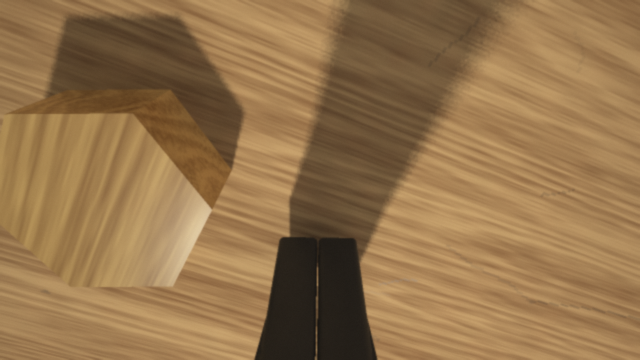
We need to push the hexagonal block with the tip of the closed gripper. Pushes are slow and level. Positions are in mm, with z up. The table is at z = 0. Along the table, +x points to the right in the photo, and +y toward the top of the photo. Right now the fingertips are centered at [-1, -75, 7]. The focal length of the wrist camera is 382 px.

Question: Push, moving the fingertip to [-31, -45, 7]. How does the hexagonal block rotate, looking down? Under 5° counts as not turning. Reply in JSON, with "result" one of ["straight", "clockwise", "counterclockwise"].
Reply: {"result": "counterclockwise"}

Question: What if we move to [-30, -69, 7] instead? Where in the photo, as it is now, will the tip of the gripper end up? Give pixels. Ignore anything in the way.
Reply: [188, 251]

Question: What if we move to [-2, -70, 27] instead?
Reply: [312, 320]
